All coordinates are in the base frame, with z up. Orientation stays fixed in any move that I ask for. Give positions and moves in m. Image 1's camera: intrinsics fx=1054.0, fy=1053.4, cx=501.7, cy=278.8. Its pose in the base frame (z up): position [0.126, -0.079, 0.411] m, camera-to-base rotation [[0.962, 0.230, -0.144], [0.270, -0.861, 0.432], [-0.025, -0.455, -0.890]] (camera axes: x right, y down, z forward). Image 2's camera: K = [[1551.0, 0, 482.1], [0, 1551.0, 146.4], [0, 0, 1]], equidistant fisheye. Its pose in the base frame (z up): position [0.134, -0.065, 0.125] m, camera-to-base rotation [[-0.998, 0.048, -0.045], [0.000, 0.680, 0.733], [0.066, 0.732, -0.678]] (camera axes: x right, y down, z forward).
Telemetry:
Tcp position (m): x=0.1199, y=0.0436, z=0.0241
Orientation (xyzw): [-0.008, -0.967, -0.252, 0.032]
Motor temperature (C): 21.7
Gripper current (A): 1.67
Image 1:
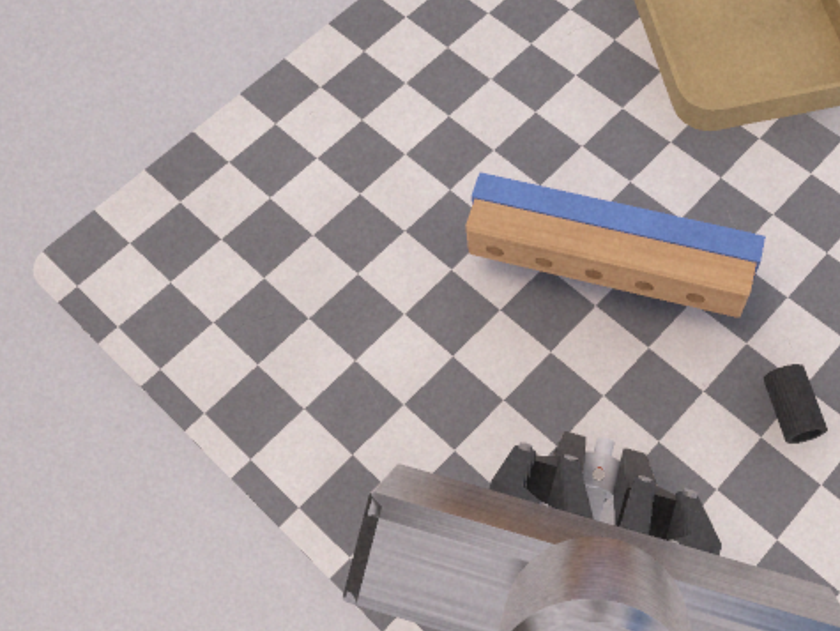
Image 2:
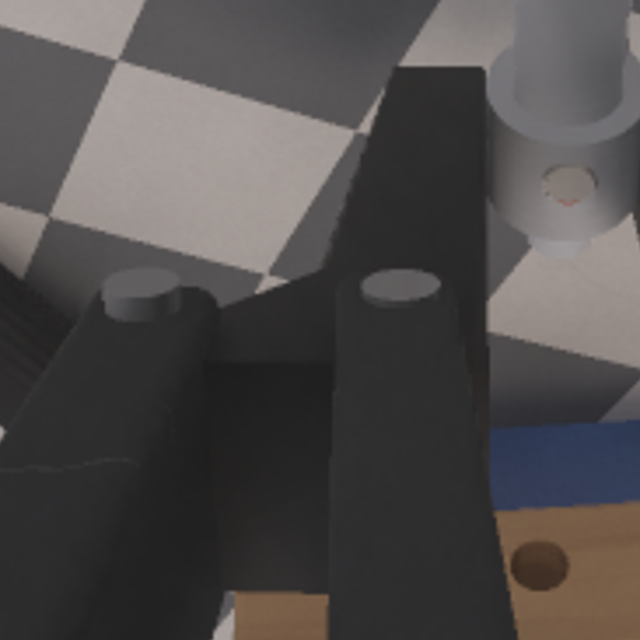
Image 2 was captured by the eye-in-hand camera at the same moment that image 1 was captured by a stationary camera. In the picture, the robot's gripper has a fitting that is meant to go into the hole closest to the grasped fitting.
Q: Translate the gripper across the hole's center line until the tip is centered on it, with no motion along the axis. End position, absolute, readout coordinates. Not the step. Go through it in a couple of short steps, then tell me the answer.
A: Now at x=0.1199, y=0.0436, z=0.0241
Move by x=0.0002, y=0.0000, z=0.0017
x: 0.1199 + 0.0002 = 0.1201
y: 0.0436 + 0.0000 = 0.0436
z: 0.0241 + 0.0017 = 0.0258
=> x=0.1201, y=0.0436, z=0.0258
